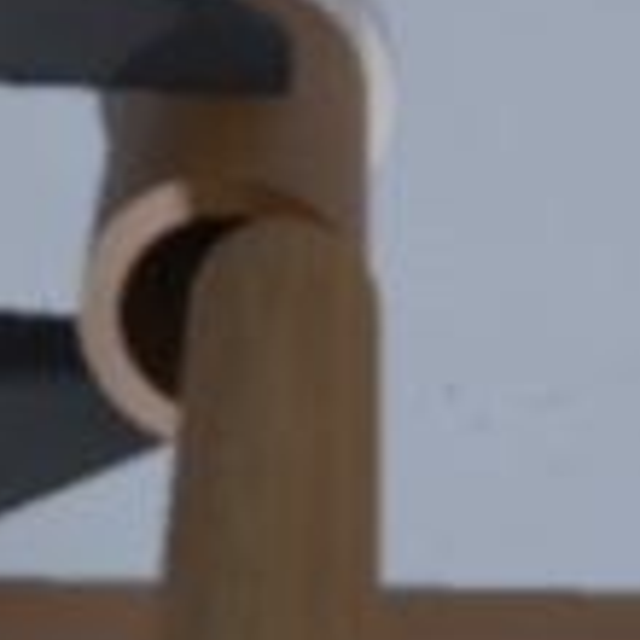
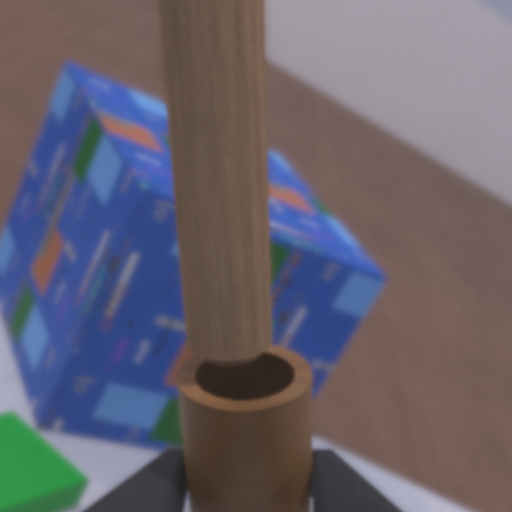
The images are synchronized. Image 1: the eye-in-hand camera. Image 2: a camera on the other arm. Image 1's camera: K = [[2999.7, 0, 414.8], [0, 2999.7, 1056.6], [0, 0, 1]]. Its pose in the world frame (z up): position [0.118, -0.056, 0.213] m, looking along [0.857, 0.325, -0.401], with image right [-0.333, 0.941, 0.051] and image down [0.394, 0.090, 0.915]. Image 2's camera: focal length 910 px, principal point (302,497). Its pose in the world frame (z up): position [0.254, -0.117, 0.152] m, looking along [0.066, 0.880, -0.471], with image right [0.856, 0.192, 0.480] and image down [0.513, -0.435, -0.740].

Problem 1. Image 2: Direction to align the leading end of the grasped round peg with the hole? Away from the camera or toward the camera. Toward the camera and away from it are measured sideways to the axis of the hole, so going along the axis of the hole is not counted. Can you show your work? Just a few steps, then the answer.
Image 2: leading end at (230,352), hole at (245,374)
Image 1: leading end at (286,297), hole at (224,318)
Let g be the gap along the axis, d the offset away from image 2's camera, and s the offset to the right in image 2
s ≈ -1.6 mm
In image 2 it looks 2.7 mm out along the axis: 0.87 g + 0.5 d = 2.7
In image 1 it looks 3.3 mm across the axis (right is positive): 0.99 d + 0.13 s = 3.3
Solving: g = 1.1 mm, d = 3.5 mm
So: Toward
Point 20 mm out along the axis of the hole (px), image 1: (209,481)
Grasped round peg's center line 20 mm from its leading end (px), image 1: (277,460)
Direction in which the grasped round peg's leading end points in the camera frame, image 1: [-0.01, -0.61, 0.80]
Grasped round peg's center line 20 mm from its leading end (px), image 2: (221,188)
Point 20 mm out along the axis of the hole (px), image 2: (237,209)
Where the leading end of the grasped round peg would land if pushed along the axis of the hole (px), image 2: (230,360)
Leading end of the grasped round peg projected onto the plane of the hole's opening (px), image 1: (286,289)
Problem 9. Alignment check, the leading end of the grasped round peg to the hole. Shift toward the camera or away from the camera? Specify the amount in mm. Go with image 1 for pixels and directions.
Away, 2.0 mm
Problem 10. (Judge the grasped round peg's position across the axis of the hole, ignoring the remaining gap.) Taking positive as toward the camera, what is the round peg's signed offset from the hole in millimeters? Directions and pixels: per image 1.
+2.0 mm
